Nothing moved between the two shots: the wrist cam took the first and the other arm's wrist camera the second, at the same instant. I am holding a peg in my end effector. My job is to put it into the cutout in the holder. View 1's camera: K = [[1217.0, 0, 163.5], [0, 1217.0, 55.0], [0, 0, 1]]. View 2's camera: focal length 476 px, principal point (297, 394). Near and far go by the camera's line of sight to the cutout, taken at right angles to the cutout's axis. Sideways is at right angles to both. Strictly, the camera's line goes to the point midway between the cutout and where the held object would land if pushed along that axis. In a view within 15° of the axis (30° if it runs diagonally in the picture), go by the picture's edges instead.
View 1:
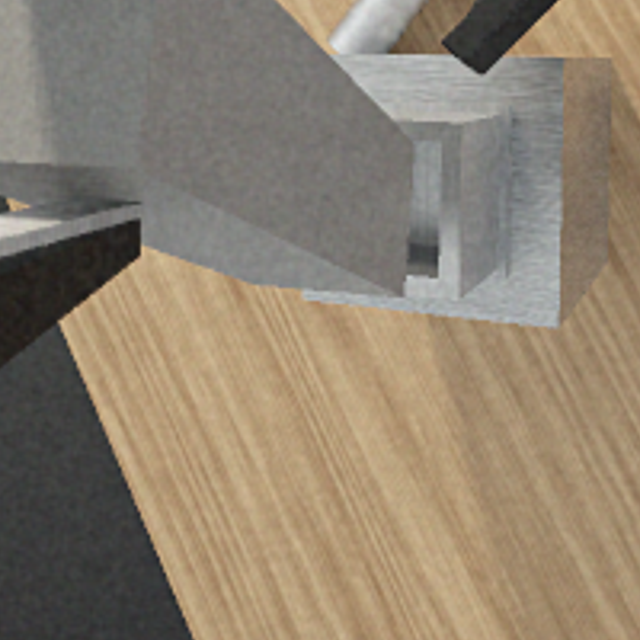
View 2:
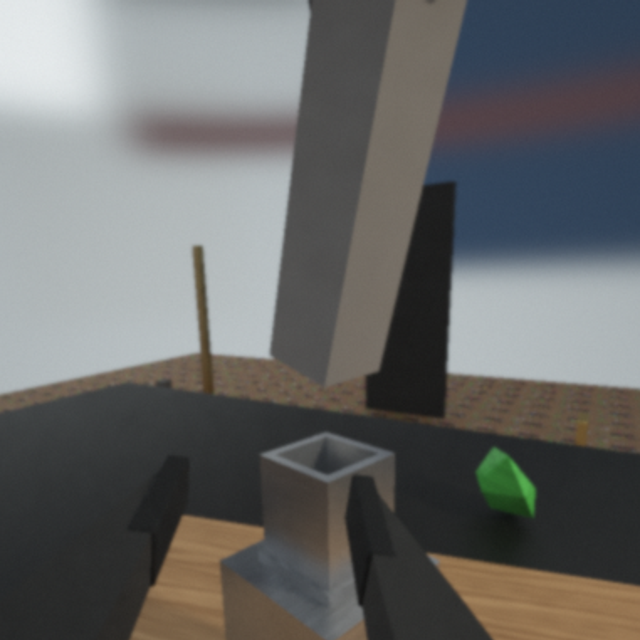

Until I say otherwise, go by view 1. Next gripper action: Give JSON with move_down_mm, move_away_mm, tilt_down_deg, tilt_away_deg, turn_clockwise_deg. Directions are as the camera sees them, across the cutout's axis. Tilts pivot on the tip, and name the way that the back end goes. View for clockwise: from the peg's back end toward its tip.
{"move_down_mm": 1.0, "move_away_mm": 4.0, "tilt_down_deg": 14, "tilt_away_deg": 8, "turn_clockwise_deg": 1}
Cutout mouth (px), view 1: (373, 205)
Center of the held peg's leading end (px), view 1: (334, 215)
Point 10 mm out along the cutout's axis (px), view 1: (360, 210)
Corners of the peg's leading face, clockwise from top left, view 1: (269, 138), (415, 143), (404, 298), (255, 285)
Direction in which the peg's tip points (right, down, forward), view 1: [0.39, 0.28, 0.88]
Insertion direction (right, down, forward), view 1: [0.44, 0.00, 0.90]
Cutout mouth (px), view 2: (326, 454)
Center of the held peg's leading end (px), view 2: (324, 363)
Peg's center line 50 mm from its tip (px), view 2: (349, 221)
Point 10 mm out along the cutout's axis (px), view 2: (326, 430)
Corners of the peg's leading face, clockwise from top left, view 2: (269, 355), (323, 343), (378, 371), (324, 387)
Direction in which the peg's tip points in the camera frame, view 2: [-0.14, 0.88, 0.46]
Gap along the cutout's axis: 37.3 mm
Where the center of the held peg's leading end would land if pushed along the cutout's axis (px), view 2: (325, 457)
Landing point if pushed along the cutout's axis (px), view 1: (388, 195)
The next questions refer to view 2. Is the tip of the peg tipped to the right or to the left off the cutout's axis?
Left
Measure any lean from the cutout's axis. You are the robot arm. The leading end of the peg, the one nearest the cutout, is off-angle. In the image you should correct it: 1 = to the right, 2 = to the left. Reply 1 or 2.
1
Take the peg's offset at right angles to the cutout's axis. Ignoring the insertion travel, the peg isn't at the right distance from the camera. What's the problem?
It's too close to the camera.
